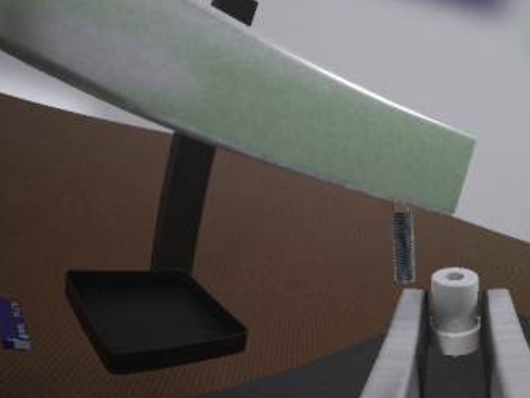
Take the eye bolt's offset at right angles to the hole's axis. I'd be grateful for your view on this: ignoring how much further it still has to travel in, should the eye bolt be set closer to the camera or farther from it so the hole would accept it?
farther
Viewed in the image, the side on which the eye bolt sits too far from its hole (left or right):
Left
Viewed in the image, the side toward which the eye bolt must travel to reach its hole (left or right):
Right
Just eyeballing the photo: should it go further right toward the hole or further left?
It should go further right.
